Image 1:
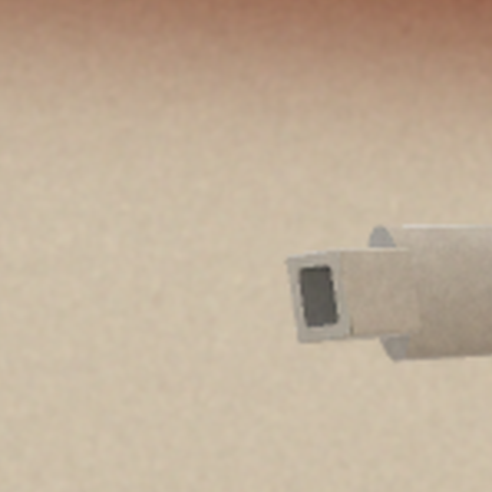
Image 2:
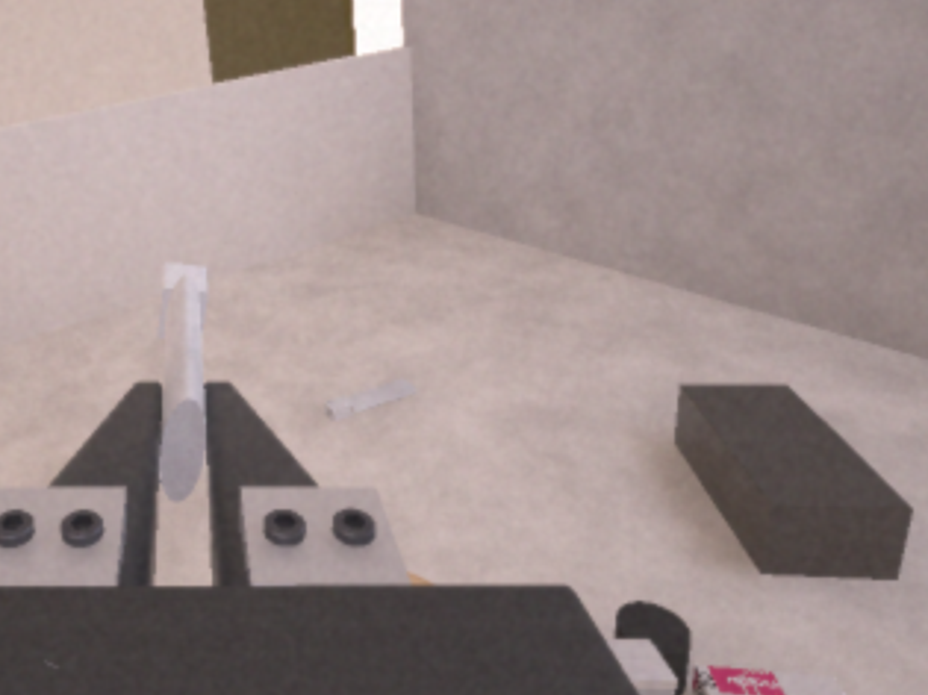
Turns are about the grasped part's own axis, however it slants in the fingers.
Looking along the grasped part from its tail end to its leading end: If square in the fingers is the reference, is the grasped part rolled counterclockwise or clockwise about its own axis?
Clockwise
